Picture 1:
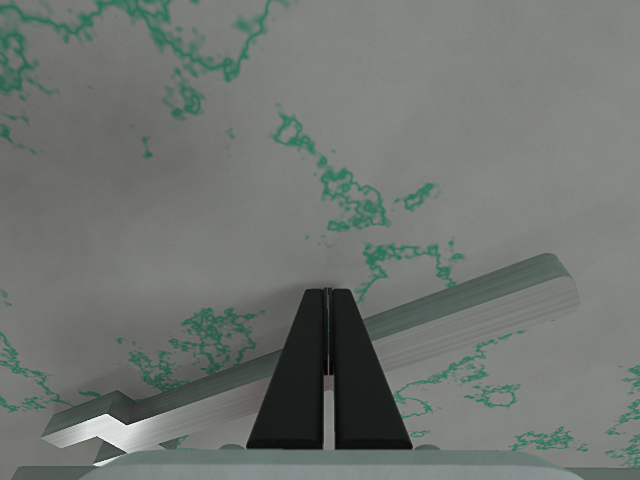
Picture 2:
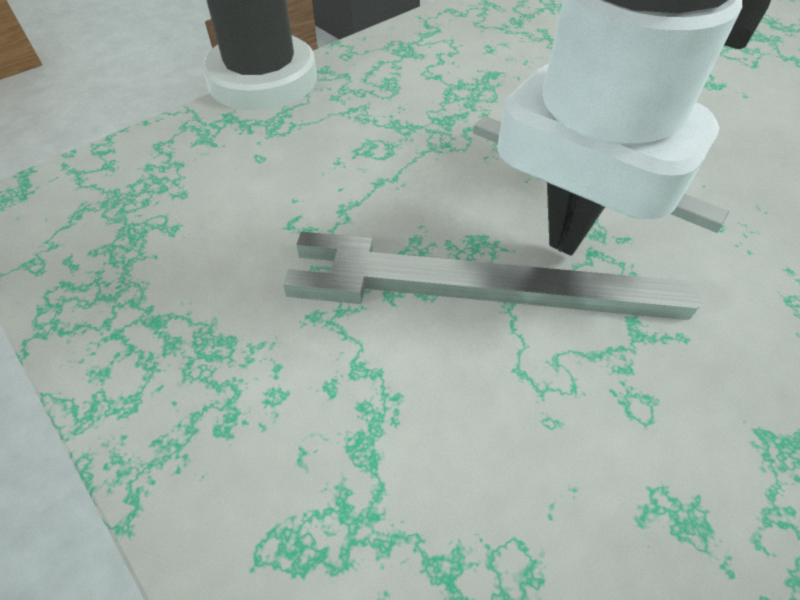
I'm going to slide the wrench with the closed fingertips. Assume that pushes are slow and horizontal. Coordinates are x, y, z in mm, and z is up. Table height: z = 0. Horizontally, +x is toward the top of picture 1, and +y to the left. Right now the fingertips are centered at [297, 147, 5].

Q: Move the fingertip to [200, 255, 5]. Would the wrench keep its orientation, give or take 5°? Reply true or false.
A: false
